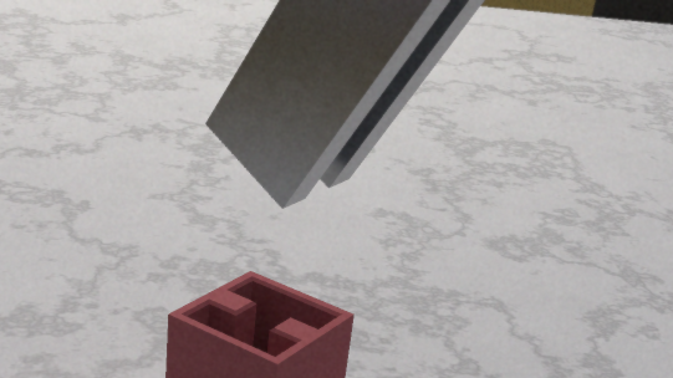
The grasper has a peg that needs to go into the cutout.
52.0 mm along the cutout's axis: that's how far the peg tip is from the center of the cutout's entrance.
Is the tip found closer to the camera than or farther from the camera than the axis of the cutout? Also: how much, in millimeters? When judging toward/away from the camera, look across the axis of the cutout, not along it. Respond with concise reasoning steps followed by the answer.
Tip at (277, 155), cutout at (263, 314)
Gap along the axis ≈ 52.0 mm
Pushed straight in, it lands at (262, 314)
Its miss has a component of 0.2 px closer to the camera
Scale that way ≈ 1.58 px/mm
Offset = 0.2 / 1.58 = 0.1 mm
Final answer: closer, 0.1 mm

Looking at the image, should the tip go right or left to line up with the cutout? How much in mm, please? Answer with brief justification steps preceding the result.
Tip at (277, 155), cutout at (263, 314)
Gap along the axis ≈ 52.0 mm
Pushed straight in, it lands at (262, 314)
Its miss has a component of 0.4 px left
Scale that way ≈ 3.26 px/mm
Offset = 0.4 / 3.26 = 0.1 mm
Final answer: right, 0.1 mm

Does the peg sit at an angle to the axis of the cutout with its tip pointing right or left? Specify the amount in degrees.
left, 23°

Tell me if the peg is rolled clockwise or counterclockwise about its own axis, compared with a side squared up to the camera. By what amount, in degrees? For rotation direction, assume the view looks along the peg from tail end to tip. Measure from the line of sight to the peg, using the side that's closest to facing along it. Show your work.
Across its tip, its midline runs from (243, 117) to (312, 193)
Square to the camera, that would run from (233, 124) to (321, 185)
So it's rolled about 21° clockwise
Final answer: clockwise, 21°

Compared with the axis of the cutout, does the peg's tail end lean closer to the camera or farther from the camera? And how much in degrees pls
closer, 18°

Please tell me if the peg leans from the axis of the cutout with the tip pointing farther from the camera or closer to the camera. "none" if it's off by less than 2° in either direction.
farther

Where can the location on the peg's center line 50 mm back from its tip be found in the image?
(368, 20)

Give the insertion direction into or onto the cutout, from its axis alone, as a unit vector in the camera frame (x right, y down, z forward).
[-0.12, 0.86, 0.50]

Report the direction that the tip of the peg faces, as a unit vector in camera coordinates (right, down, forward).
[-0.50, 0.58, 0.65]

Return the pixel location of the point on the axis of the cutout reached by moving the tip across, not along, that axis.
(278, 155)
